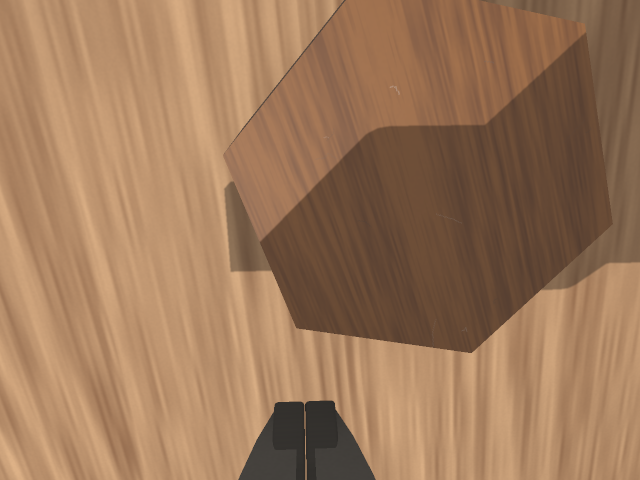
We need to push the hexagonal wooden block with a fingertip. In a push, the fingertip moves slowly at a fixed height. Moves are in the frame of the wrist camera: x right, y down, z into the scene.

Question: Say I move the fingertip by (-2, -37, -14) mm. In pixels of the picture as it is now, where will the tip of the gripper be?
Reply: (293, 262)

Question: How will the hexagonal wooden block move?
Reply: It slides, and turns clockwise by about 15° (seen from above).

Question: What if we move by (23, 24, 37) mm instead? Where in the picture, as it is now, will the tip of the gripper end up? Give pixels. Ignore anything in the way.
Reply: (382, 449)

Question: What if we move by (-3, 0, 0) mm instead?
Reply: (292, 417)
